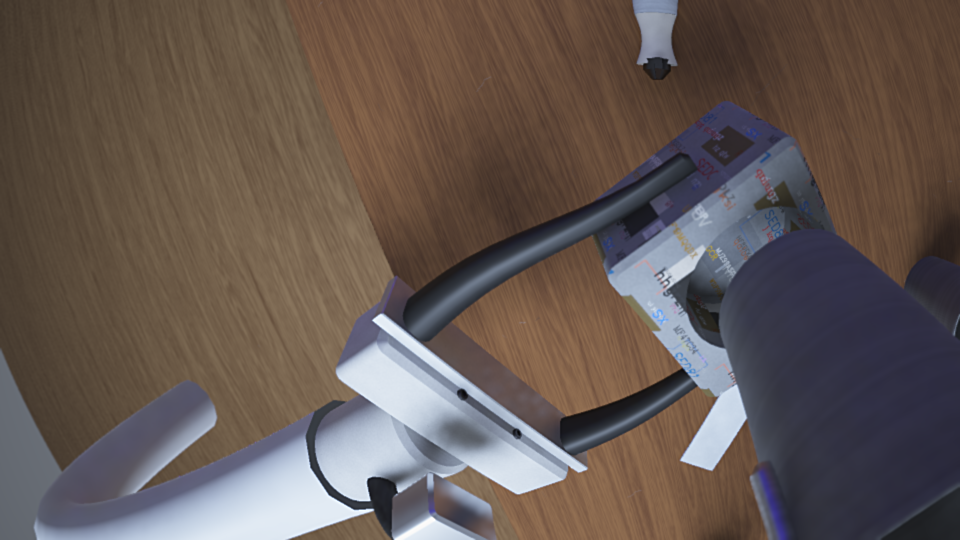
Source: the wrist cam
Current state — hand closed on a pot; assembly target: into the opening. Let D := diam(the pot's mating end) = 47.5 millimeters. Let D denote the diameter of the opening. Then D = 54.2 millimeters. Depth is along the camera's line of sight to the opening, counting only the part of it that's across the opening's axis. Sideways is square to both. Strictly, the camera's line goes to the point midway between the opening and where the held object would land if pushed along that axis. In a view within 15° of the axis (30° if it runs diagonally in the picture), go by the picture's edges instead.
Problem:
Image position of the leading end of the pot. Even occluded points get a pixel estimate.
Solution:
(794, 304)
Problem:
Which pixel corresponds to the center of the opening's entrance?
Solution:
(762, 284)
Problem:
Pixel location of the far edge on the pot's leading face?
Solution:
(824, 346)
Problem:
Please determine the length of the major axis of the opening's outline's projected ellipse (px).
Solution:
165 px
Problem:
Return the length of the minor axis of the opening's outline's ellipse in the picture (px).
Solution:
118 px
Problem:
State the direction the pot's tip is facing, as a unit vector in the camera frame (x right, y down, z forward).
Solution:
[0.11, -0.50, 0.86]
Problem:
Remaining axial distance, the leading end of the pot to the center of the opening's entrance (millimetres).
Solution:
18.2 mm
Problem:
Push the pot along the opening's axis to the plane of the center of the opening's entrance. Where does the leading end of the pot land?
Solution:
(766, 270)
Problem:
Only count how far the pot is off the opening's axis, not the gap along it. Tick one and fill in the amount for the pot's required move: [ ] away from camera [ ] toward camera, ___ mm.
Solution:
Away from camera, 3.4 mm
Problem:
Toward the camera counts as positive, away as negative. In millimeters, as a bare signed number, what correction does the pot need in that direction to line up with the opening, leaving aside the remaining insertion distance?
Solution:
-3.4
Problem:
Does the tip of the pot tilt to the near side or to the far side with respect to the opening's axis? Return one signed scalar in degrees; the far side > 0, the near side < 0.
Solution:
+5
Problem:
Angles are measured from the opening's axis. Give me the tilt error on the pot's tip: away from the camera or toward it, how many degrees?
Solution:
Away from the camera, 5°
